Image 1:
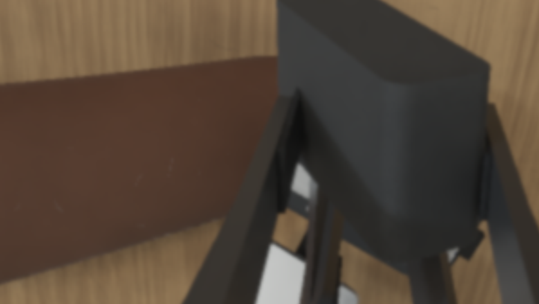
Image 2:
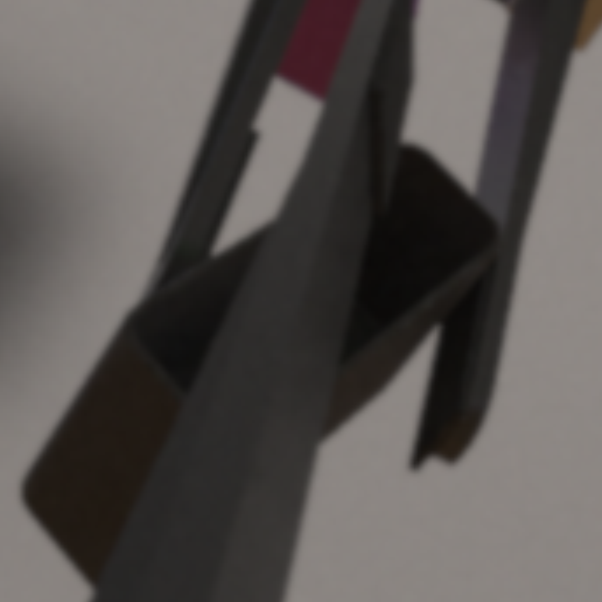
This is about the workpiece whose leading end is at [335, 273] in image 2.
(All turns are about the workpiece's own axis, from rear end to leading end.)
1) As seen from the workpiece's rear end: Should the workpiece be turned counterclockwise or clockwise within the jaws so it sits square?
Clockwise
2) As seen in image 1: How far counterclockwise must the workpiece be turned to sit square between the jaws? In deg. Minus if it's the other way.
-28
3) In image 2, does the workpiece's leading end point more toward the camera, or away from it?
Toward
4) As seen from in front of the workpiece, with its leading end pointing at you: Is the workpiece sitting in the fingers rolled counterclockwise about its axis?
No
